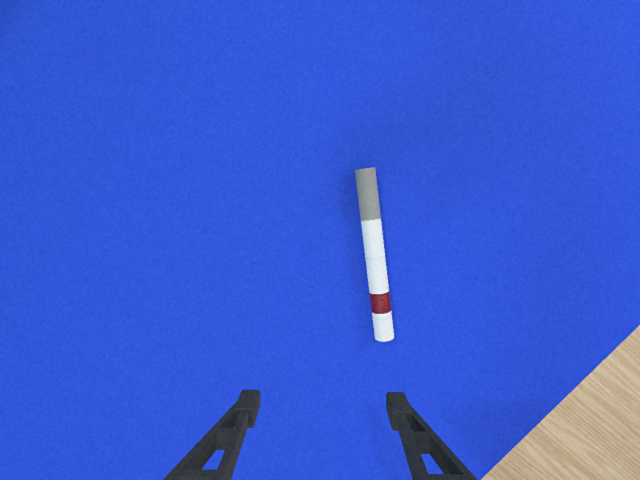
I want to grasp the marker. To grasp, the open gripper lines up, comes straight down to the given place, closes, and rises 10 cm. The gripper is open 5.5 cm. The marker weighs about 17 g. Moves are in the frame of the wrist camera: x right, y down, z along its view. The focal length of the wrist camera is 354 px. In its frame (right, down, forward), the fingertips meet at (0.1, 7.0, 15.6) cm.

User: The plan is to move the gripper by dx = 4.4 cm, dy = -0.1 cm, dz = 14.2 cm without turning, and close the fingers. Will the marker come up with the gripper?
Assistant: Yes

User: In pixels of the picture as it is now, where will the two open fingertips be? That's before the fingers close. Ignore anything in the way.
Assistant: (340, 322) and (406, 323)

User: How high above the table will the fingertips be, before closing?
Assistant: 0.7 cm

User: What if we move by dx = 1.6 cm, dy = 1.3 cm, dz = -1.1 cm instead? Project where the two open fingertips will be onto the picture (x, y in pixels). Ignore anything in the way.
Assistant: (296, 443) and (431, 445)

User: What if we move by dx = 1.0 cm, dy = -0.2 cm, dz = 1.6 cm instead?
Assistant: (286, 379) and (399, 381)
